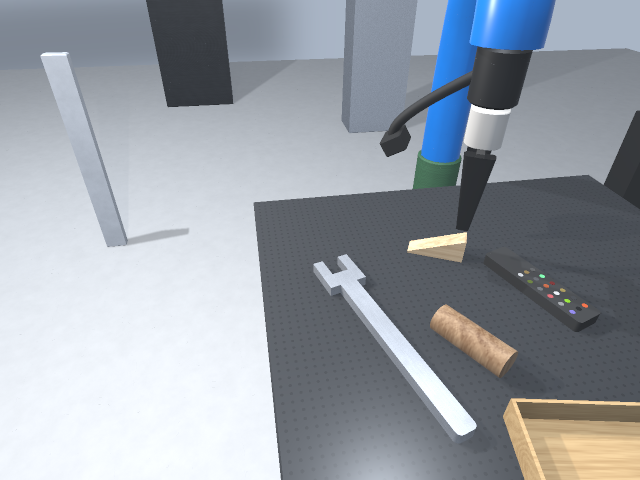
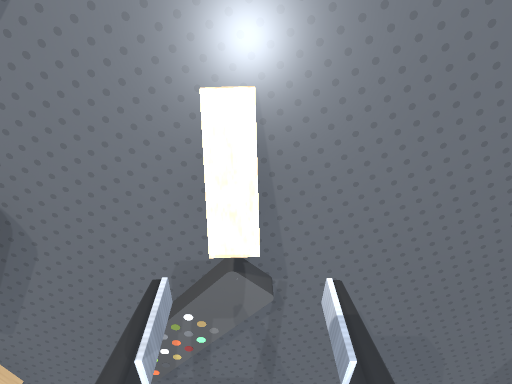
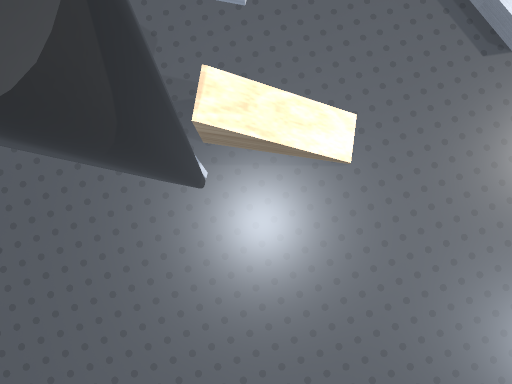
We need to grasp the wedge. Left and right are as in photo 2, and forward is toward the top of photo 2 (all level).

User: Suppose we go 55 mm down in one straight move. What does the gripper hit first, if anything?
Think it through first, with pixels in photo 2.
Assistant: Path of the gripper's tip: (247, 289) to (248, 215)
Height above the table: 66 mm to 12 mm
Nothing is in the way.
Answer: Nothing
